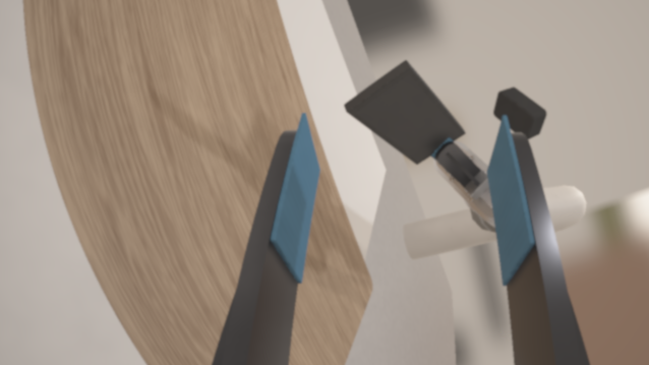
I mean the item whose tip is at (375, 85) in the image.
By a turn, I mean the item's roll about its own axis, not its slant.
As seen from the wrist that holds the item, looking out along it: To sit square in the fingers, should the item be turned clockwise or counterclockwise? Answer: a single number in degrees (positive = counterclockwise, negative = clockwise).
-16
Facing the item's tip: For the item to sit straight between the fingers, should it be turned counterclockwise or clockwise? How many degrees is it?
counterclockwise, 16°
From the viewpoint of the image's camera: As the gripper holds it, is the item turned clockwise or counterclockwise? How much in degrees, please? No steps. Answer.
clockwise, 16°
